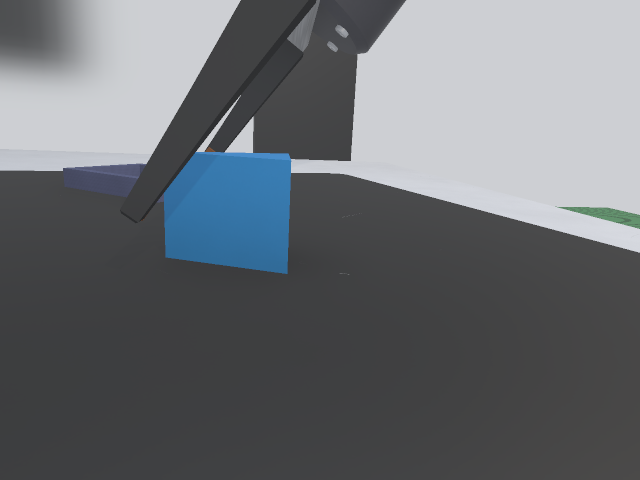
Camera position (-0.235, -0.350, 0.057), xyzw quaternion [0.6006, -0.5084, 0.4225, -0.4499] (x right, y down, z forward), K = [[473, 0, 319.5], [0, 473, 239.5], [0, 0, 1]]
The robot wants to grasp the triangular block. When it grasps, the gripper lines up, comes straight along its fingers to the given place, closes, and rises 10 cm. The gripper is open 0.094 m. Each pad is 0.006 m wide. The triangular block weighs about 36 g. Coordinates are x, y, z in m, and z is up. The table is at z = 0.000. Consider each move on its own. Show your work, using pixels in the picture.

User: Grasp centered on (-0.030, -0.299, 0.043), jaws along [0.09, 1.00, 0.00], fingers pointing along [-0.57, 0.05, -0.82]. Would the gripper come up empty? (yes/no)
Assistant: Open fingertips: (166, 147) and (370, 160)
Their height above the table: 0.043 m
Way in: clear.
The fingers overlap it by 0.002 m from their tips.
They meet a corner or a slope.
That's too steep for friction to hold.
Answer: yes

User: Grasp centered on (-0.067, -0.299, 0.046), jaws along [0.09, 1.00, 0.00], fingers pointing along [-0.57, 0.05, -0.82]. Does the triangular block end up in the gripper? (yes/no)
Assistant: Open fingertips: (121, 142) and (366, 158)
Their height above the table: 0.046 m
Way in: clear.
Between the pads: nothing. They close 0.002 m to the side of it.
Answer: no

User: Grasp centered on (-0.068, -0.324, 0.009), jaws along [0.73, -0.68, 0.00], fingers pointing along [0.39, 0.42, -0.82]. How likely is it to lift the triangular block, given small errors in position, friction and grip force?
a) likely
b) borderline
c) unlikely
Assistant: Open fingertips: (181, 276) and (387, 240)
Their height above the table: 0.009 m
Way in: clear.
Between the pads: nothing. They close 0.005 m to the side of it.
Answer: c

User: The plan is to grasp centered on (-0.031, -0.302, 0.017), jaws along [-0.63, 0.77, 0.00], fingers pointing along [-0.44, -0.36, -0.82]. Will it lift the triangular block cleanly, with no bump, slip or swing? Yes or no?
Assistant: Open fingertips: (159, 217) and (352, 206)
Their height above the table: 0.017 m
Way in: clear.
The fingers overlap it by 0.010 m from their tips.
Width at the pads: 0.021 m
Once gripped, the pads press on it about 20° from head-on.
Weight: about 36 g
Center of mass: (247, 208)
The pads can hold that.
Answer: Yes

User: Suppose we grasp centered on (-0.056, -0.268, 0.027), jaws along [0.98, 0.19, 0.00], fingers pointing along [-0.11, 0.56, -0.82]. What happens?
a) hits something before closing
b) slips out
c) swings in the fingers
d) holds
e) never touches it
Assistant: Open fingertips: (193, 178) and (134, 214)
Their height above the table: 0.027 m
Way in: clear.
The fingers overlap it by 0.022 m from their tips.
Width at the pads: 0.010 m
Once gripped, the pads press on it about 20° from head-on.
Weight: about 36 g
Center of mass: (247, 208)
The pads can hold that.
Answer: d
